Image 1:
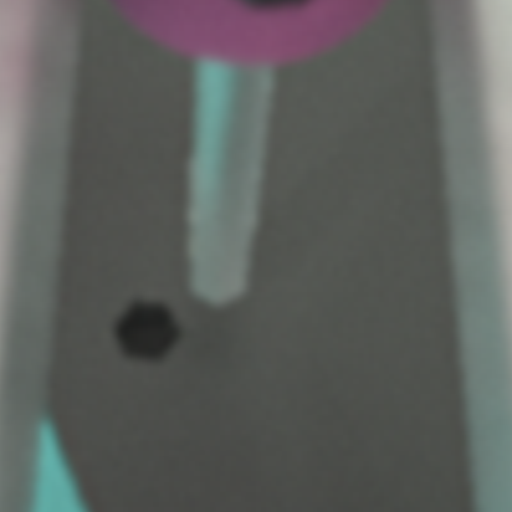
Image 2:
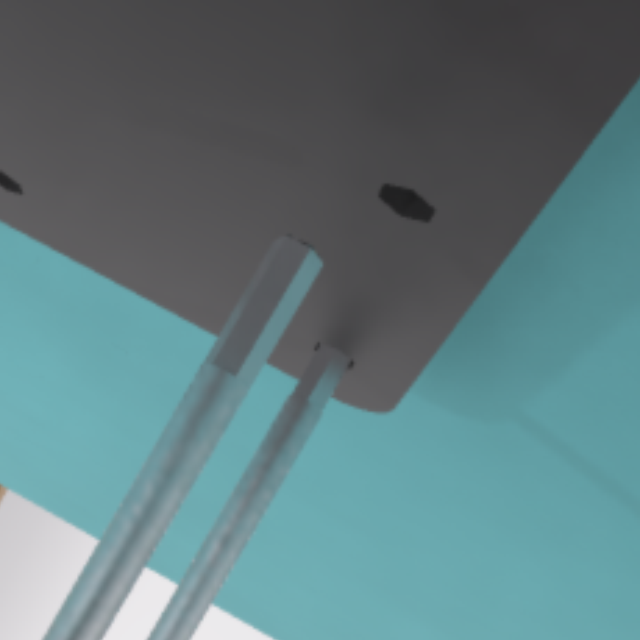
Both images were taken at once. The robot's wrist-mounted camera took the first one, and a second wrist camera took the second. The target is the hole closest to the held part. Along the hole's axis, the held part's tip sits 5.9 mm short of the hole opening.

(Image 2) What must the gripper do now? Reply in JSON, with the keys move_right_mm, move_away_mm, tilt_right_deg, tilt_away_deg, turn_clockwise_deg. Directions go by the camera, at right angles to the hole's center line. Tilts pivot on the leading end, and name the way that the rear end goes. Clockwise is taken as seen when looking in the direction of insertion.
{"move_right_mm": 4.9, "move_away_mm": 0.1, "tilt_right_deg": 1, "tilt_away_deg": 0, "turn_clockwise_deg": -23}
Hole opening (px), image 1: (146, 330)
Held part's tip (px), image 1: (218, 277)
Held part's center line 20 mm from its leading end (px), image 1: (228, 151)
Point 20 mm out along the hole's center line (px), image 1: (142, 214)
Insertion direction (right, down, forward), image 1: [-0.03, 0.52, 0.85]
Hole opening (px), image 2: (406, 203)
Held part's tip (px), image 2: (300, 249)
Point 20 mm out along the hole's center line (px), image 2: (254, 464)
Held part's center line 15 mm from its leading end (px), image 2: (188, 441)
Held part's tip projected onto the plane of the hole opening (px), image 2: (346, 169)
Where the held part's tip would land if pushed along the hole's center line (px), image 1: (216, 309)

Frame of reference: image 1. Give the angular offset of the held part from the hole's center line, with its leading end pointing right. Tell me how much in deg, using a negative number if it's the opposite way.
-1
